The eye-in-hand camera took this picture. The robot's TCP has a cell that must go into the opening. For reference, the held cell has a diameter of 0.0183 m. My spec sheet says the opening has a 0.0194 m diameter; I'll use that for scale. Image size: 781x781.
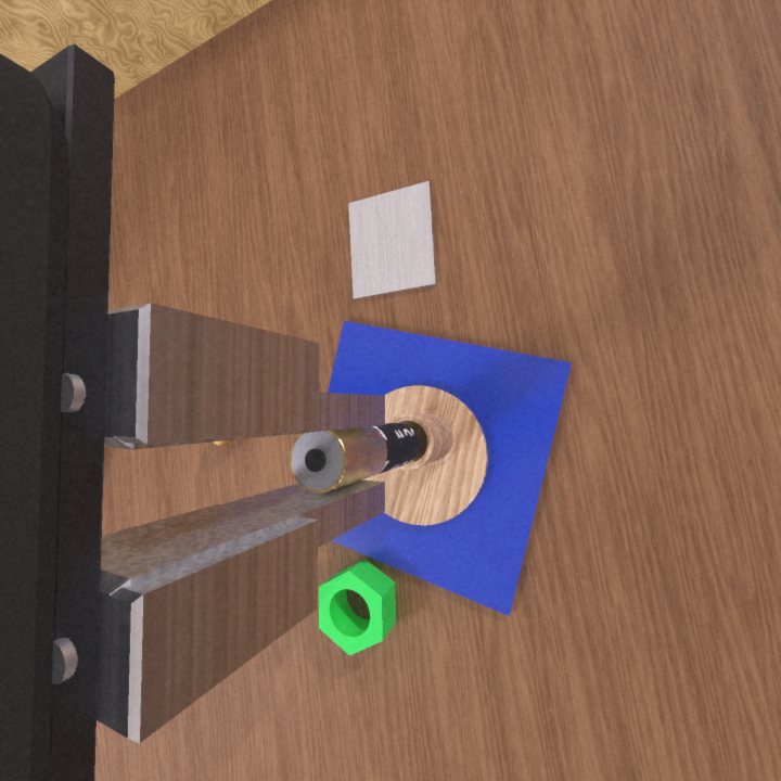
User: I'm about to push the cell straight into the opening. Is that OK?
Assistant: Yes. It's lined up and straight, so slide it straight in.
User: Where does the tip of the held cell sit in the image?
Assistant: (398, 444)
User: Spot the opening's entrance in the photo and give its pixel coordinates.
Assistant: (406, 441)
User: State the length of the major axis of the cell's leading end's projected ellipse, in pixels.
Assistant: 43
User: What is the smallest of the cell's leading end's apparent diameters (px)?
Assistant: 40
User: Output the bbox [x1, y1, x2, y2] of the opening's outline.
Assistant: [386, 420, 426, 463]
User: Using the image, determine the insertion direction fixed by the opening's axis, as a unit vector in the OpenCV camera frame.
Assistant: [0.37, 0.06, 0.93]
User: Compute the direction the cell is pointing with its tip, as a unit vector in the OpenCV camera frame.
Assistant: [0.37, 0.06, 0.93]
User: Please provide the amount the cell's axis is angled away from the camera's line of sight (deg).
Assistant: 21
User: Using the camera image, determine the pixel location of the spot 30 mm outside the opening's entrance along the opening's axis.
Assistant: (380, 446)
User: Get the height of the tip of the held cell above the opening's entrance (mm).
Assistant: 11
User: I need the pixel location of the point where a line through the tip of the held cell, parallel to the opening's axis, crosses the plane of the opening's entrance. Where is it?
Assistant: (406, 442)
